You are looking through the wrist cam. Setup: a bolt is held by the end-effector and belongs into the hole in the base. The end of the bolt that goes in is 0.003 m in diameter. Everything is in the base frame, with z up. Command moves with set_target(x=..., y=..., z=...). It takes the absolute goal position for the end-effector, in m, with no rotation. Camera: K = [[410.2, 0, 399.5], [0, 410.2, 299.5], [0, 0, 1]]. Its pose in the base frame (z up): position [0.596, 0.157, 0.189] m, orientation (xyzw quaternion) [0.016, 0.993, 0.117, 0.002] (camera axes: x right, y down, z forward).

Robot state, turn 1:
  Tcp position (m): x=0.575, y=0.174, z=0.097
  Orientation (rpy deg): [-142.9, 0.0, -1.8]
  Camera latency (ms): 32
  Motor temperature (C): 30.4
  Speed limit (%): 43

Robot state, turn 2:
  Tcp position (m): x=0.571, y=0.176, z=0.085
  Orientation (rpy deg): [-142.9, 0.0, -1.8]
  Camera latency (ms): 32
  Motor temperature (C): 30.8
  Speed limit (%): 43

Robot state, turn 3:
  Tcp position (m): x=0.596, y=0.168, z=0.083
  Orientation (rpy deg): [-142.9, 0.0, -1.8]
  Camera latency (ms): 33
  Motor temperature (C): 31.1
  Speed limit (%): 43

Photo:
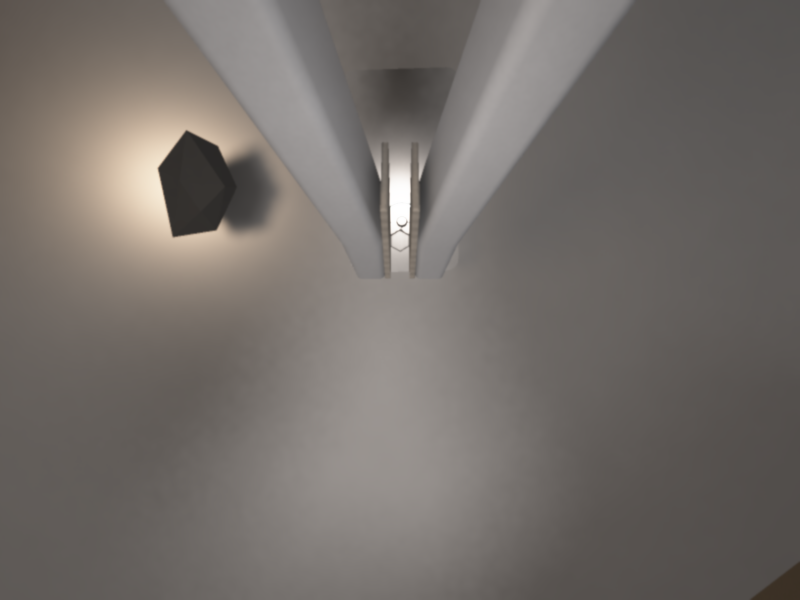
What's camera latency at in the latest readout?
33 ms
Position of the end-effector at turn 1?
x=0.575, y=0.174, z=0.097
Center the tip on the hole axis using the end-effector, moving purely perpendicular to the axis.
set_target(x=0.595, y=0.167, z=0.083)
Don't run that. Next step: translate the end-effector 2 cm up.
set_target(x=0.596, y=0.168, z=0.103)
